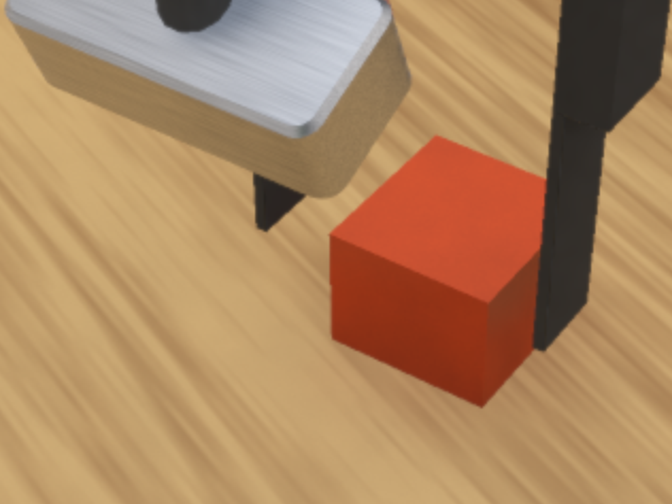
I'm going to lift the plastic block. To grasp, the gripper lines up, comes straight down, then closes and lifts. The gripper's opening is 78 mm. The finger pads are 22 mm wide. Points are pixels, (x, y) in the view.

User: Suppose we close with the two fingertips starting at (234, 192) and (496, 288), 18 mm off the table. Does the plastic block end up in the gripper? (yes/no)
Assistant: no
